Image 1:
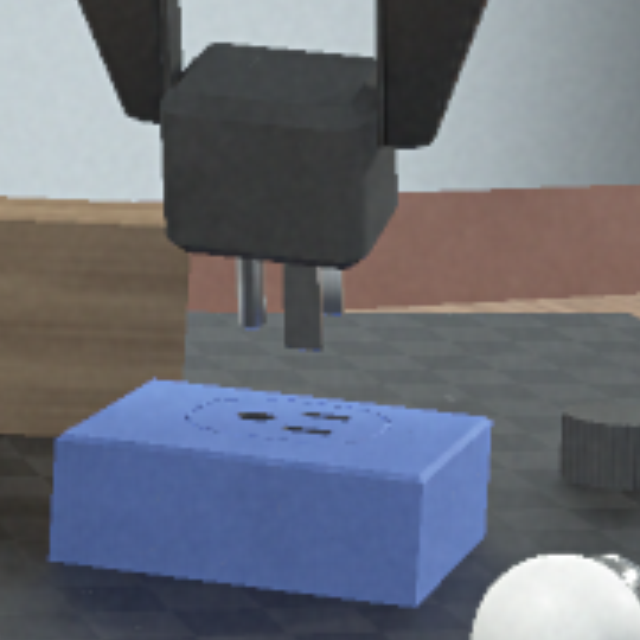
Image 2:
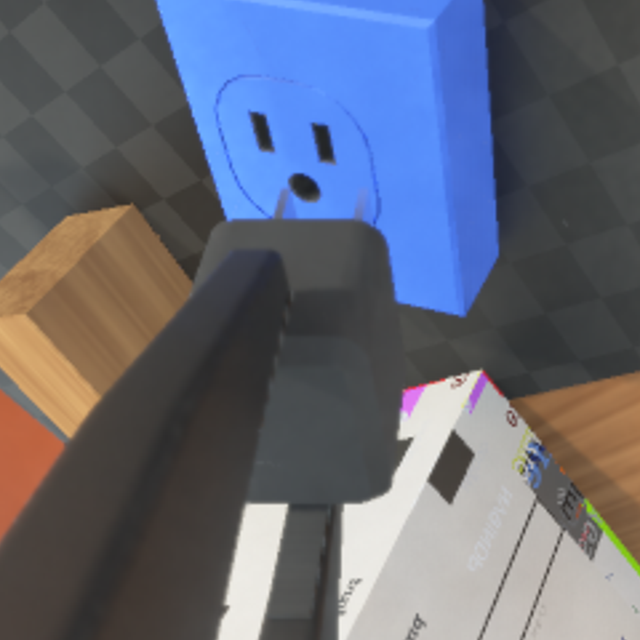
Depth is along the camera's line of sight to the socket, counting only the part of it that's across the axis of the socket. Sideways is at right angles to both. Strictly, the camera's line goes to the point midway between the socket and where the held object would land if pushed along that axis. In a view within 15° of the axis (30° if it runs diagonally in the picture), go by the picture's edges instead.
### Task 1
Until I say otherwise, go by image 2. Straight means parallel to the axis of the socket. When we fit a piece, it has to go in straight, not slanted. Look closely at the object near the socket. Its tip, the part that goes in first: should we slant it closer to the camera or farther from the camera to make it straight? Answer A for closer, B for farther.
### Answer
A

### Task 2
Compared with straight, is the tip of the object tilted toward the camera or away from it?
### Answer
The tip is tilted 12° away from the camera.

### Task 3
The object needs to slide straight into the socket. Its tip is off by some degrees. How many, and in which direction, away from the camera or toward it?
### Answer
12 degrees, away from the camera.

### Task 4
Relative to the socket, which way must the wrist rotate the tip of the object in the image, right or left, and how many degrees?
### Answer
Right, 14 degrees

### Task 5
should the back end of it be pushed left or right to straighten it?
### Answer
left

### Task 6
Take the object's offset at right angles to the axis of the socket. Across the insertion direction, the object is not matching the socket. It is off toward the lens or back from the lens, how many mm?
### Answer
Toward the lens, 14 mm.

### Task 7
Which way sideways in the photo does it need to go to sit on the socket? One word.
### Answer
left
